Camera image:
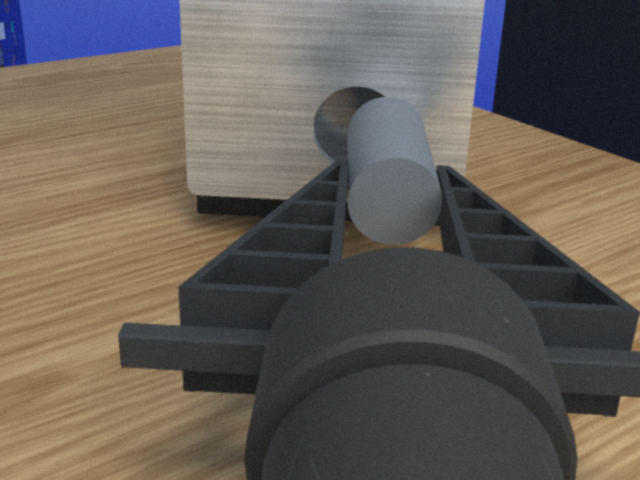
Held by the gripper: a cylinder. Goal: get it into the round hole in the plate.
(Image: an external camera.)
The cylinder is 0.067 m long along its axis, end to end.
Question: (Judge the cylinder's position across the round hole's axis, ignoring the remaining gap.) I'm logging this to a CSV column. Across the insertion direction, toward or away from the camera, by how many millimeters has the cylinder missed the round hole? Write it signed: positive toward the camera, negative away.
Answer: -1.8
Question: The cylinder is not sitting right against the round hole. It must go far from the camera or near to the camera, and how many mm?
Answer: Near to the camera, by 1.8 mm.
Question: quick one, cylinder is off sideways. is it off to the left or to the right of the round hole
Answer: to the right
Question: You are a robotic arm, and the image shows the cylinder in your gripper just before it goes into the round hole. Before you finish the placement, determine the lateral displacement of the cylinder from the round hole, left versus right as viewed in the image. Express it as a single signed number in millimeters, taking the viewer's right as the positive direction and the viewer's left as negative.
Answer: +11.5 mm
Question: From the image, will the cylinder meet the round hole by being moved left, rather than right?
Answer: Yes
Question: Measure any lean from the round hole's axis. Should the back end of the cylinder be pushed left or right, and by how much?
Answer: Left, 2°
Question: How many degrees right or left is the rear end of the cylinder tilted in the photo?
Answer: 2° right.
